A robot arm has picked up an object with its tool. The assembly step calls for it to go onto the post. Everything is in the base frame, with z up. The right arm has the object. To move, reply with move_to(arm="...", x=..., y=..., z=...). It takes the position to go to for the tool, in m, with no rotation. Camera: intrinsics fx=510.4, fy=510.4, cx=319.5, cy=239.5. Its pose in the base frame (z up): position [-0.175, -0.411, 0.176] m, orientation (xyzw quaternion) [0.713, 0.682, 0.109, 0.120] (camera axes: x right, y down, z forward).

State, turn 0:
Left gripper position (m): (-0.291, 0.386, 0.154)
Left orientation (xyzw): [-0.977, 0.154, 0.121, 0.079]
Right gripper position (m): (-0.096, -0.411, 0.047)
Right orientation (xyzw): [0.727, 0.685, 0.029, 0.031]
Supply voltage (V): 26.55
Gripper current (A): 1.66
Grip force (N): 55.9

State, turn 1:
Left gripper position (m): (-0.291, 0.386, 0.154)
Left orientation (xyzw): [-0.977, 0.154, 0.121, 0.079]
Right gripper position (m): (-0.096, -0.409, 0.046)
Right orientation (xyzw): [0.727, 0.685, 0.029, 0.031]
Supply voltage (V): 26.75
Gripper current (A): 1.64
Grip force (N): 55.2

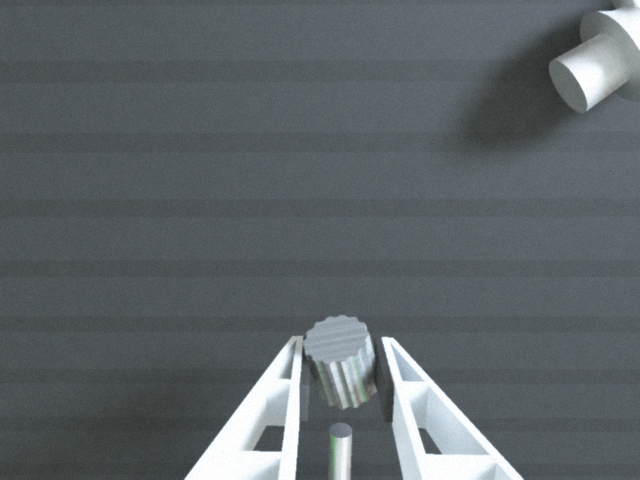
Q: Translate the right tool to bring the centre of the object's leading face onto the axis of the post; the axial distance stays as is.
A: move_to(arm="right", x=-0.096, y=-0.411, z=0.046)
